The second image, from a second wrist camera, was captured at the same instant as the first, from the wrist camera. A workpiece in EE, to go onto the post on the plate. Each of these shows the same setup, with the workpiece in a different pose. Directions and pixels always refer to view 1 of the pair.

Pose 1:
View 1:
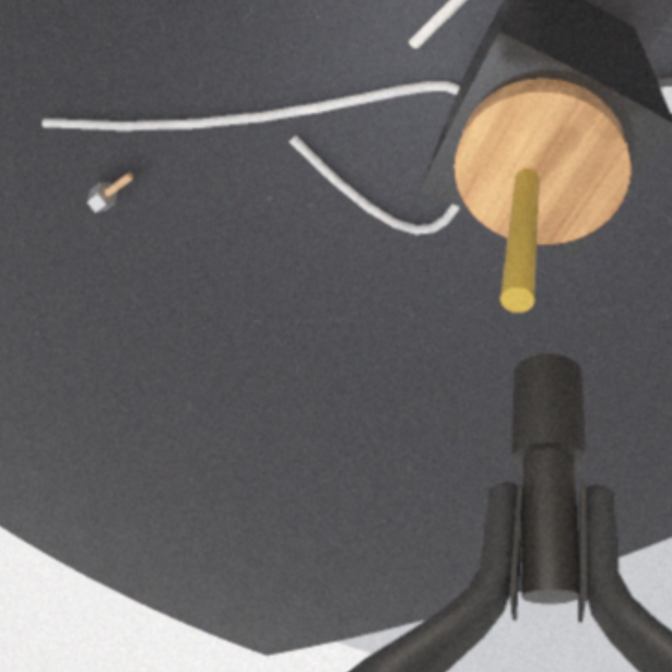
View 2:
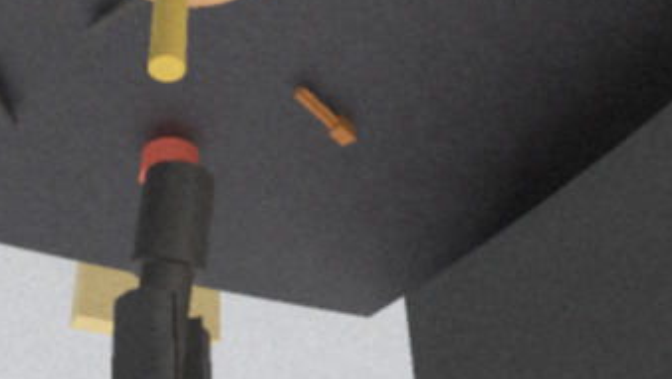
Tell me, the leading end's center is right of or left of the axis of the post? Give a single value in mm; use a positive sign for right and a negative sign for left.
7.8
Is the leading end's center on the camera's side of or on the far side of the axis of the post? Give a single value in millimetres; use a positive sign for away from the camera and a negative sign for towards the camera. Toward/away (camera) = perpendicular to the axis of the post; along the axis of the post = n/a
-0.9
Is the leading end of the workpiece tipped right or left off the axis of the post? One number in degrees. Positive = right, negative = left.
-2
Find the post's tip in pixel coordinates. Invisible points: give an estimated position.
(517, 300)

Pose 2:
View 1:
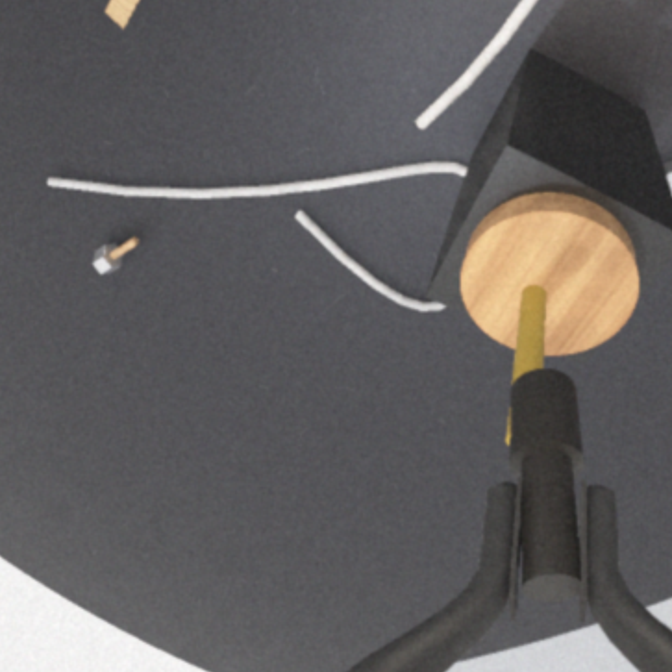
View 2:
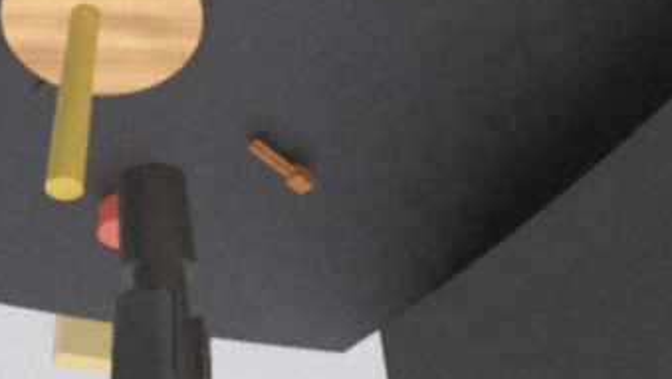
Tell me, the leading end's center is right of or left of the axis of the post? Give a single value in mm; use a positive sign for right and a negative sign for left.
4.1
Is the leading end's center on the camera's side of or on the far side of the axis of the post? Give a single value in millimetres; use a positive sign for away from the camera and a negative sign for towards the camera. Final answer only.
-18.7
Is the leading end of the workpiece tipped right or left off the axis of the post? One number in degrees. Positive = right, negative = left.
-4
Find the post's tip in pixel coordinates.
(522, 441)

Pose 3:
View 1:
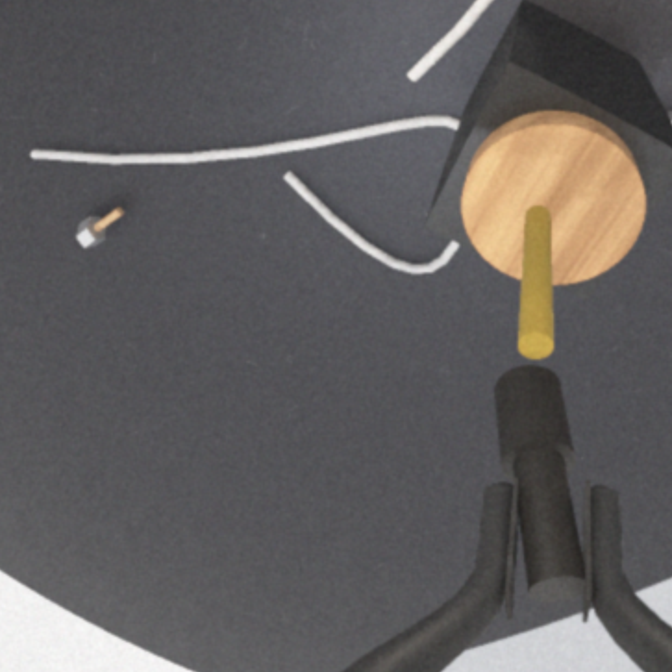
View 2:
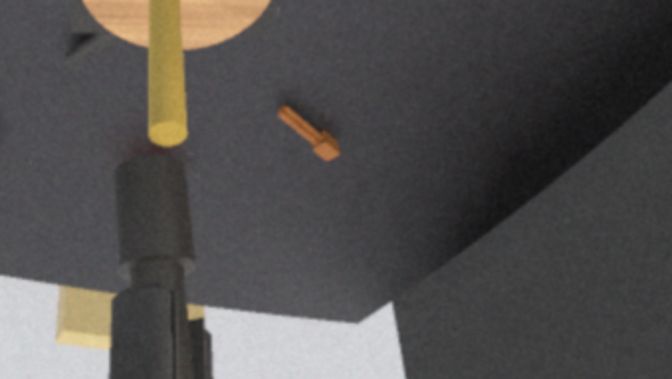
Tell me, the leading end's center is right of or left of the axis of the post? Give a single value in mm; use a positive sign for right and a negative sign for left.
-1.7
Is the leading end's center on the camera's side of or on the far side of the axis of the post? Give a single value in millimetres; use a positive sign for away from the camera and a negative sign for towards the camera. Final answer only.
3.5
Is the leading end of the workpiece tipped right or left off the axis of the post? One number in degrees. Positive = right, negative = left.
-7
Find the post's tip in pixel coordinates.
(535, 346)

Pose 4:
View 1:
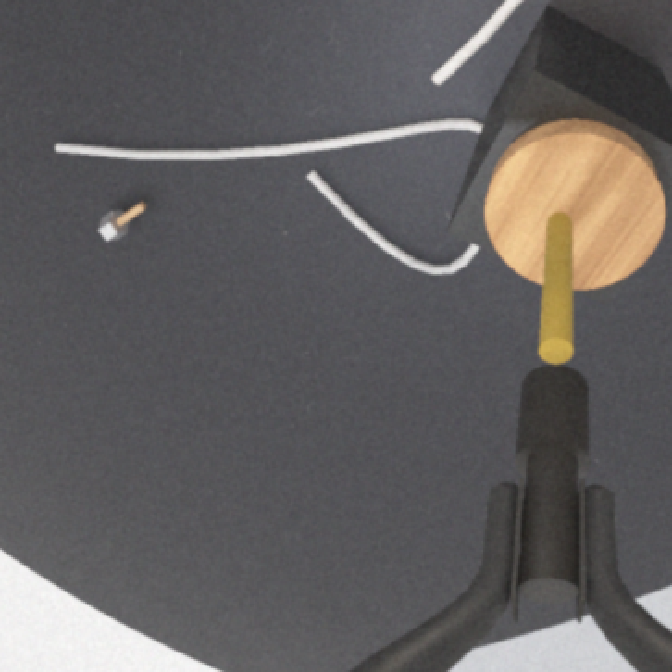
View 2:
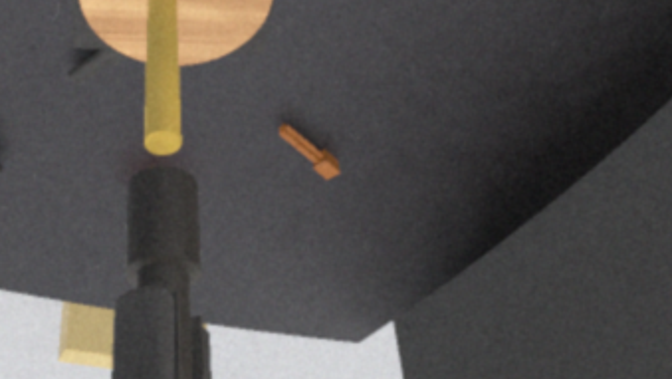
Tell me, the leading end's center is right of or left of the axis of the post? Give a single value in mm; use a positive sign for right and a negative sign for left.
0.0
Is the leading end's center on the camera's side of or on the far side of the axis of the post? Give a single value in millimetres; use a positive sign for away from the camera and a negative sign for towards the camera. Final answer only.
0.0
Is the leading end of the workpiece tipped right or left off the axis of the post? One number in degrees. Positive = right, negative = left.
0
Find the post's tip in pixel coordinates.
(556, 351)

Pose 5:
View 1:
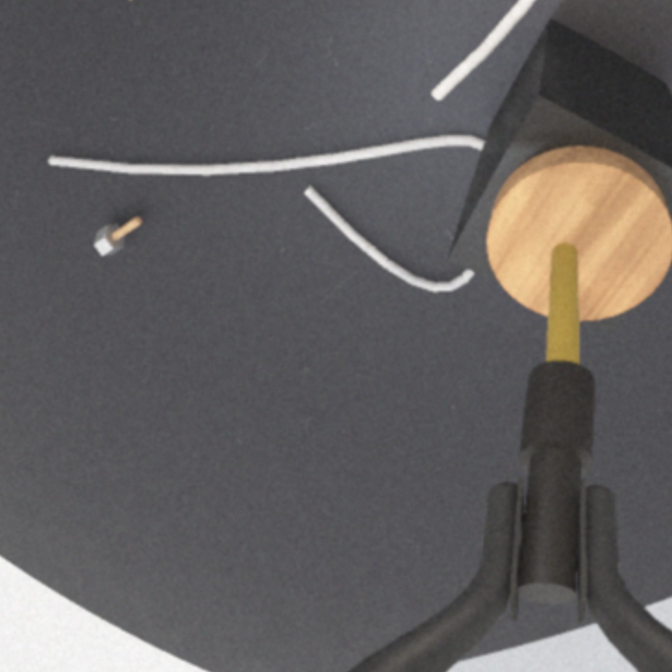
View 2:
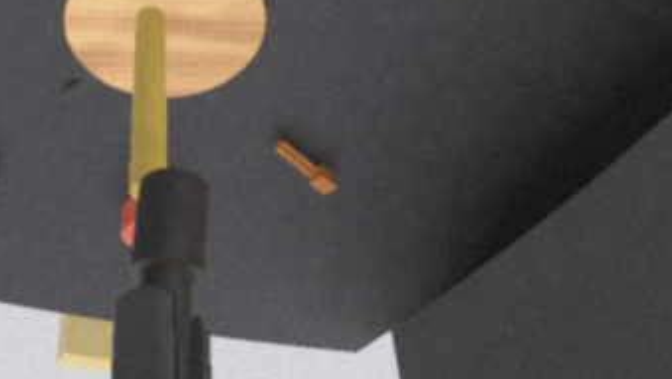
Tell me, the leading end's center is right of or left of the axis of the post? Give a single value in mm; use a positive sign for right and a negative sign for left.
-0.2
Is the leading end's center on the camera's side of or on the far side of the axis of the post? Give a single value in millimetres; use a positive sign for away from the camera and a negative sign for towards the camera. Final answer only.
-6.2
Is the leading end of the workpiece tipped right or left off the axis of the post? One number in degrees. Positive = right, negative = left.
2
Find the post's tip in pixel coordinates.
(562, 397)
